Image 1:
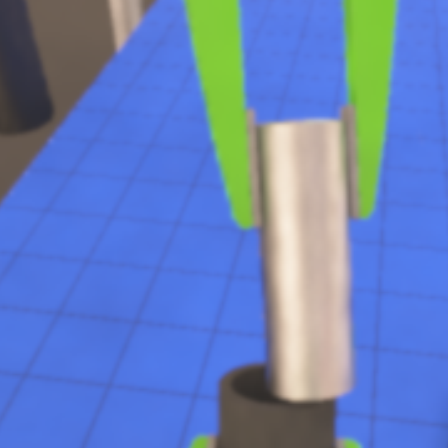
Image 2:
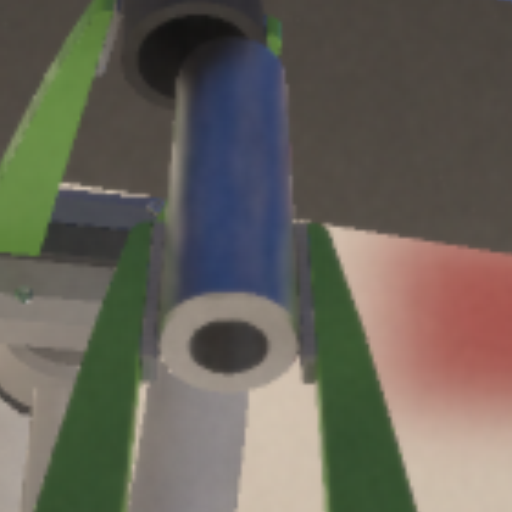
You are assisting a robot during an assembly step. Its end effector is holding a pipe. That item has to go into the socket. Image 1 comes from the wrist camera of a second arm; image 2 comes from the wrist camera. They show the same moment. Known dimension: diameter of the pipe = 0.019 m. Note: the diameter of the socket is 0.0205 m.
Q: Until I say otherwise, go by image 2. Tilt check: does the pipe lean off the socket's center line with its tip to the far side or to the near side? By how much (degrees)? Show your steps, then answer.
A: Tip at (232, 81)
50 mm back along its center line: (229, 314)
If it were straight, that would be at (253, 337)
The difference has a component of 22.8 px to the near side
At about 4.45 px/mm, that's 22.8 / 4.45 = 5.1 mm
Its tail end leans asin(5.1 / 50) = 6° that way, so its tip points to the far side
Final answer: Far side, 6 degrees
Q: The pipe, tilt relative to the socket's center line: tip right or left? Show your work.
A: Tip at (232, 81)
50 mm back along its center line: (229, 314)
If it were straight, that would be at (253, 337)
The difference has a component of 22.9 px left
At about 7.39 px/mm, that's 22.9 / 7.39 = 3.1 mm
Its tail end leans asin(3.1 / 50) = 4° that way, so its tip points right
Final answer: Right
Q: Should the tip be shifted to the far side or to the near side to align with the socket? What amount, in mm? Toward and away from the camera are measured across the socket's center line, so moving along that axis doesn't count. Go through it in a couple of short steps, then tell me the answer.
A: Image 2: tip at (232, 81), socket at (195, 59)
Image 1: tip at (312, 383), socket at (278, 383)
Let g be the gap along the axis, d the offset away from image 2's camera, and s the offset to the right in image 2
s ≈ 6.2 mm
In image 2 it looks 4.1 mm out along the axis: 0.68 g + 0.74 d - 0.02 s = 4.1
In image 1 it looks 0.2 mm out along the axis: 0.92 g - 0.38 d + 0.11 s = 0.2
Solving: g = 1.3 mm, d = 4.5 mm
Final answer: Near side, 4.5 mm
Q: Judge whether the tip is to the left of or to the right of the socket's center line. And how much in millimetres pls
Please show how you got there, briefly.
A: Tip at (232, 81), socket at (195, 59)
Gap along the axis ≈ 1.3 mm
Pushed straight in, it lands at (231, 75)
Its miss has a component of 35.0 px right
Scale that way ≈ 5.67 px/mm
Offset = 35.0 / 5.67 = 6.2 mm
Final answer: Right, 6.2 mm
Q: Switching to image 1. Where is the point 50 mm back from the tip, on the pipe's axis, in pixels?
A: (299, 147)
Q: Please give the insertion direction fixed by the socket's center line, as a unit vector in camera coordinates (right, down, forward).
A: [-0.04, 0.98, 0.19]
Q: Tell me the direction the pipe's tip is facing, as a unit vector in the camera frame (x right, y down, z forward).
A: [0.05, 0.99, 0.11]
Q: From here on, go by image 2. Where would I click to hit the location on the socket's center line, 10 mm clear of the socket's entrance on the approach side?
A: (197, 100)
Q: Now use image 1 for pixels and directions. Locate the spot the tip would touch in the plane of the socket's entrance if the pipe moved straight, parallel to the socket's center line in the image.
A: (311, 389)
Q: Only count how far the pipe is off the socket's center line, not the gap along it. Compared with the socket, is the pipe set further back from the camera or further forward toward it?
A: Further forward
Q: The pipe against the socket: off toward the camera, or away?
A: toward the camera
